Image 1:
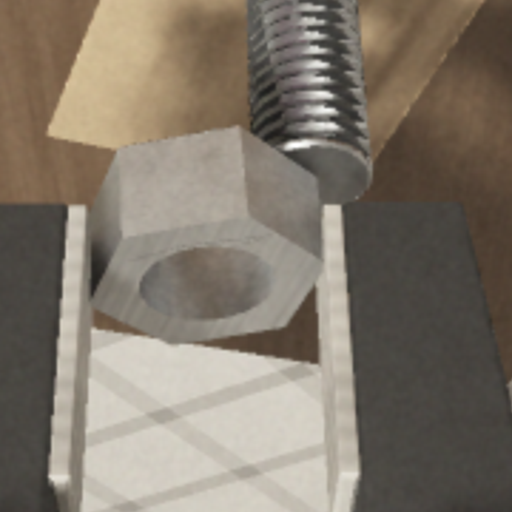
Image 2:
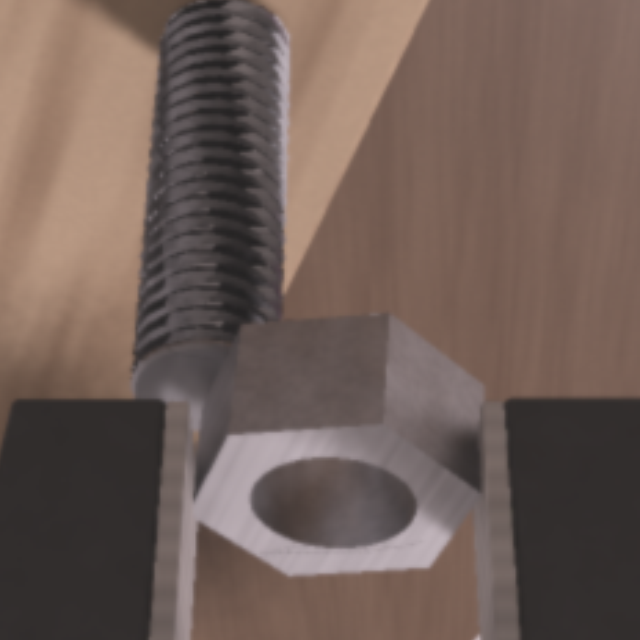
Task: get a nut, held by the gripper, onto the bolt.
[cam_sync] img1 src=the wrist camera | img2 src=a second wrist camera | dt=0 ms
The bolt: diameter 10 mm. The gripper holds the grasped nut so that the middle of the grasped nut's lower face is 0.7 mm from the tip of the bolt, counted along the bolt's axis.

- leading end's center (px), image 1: (201, 193)
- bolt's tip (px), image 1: (312, 180)
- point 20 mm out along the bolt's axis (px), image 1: (324, 407)
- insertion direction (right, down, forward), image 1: [-0.03, -0.78, 0.63]
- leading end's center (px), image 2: (341, 392)
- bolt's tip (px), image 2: (205, 391)
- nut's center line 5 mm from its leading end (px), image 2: (337, 457)
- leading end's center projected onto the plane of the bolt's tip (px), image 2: (341, 383)
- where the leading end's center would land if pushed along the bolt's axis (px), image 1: (201, 186)

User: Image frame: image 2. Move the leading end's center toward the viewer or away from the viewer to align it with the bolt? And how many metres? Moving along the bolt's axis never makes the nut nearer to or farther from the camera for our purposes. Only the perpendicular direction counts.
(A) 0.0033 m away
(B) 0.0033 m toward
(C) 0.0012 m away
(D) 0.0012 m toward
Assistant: C

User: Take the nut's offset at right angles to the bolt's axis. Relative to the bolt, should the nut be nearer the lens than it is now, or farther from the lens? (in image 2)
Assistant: Farther

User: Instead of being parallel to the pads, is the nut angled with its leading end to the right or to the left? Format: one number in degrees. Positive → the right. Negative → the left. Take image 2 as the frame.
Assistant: 4

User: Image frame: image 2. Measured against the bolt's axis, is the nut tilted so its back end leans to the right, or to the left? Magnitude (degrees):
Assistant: left, 4°

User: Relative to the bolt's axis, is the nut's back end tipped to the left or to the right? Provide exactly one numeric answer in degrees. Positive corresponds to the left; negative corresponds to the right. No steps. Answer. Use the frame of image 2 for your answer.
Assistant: 4
